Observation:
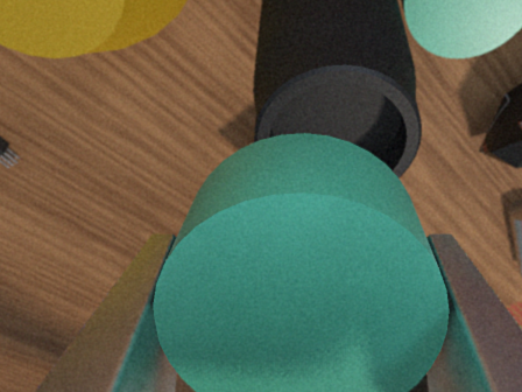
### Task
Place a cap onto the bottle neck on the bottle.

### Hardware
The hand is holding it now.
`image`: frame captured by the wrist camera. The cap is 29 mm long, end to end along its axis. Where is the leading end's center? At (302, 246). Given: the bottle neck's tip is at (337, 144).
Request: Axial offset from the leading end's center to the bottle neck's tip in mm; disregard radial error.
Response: 41 mm

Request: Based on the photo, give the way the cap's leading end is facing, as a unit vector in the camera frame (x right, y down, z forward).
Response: [0.01, -0.53, 0.85]

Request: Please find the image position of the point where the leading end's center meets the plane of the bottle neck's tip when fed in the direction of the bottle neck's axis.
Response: (302, 131)

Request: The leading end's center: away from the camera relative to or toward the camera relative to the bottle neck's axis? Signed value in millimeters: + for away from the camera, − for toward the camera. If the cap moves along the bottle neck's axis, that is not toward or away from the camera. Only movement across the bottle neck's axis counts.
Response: -5

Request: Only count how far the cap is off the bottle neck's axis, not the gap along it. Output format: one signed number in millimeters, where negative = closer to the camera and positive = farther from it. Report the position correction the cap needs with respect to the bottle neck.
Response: 5

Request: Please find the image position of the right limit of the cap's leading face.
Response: (418, 241)

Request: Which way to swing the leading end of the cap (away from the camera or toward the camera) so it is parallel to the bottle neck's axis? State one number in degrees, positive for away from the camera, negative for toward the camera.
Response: -19

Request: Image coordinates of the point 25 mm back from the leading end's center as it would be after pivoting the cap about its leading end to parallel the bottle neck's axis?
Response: (302, 345)

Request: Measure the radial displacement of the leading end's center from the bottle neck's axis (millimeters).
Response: 11 mm
